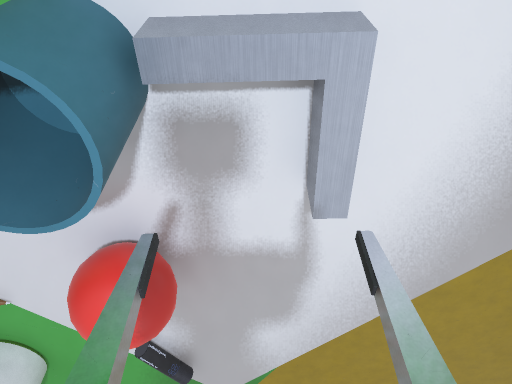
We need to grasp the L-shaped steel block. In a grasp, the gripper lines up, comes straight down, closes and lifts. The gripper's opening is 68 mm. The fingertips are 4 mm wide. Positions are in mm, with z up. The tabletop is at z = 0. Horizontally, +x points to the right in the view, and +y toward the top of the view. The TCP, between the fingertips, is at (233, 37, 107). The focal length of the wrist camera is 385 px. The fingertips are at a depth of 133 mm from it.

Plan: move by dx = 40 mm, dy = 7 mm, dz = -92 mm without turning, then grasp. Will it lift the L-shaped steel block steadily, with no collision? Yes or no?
Yes

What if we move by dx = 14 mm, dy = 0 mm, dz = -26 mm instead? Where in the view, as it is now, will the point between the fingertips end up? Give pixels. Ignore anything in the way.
(290, 189)

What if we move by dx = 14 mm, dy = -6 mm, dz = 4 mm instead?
(298, 255)

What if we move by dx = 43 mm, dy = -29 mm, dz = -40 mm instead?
(346, 219)

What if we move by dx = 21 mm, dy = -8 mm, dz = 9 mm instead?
(320, 269)

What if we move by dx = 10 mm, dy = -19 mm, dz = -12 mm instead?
(281, 248)

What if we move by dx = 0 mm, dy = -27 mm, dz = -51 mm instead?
(256, 200)

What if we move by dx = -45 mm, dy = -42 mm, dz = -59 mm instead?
(171, 213)

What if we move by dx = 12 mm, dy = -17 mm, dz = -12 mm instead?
(286, 243)
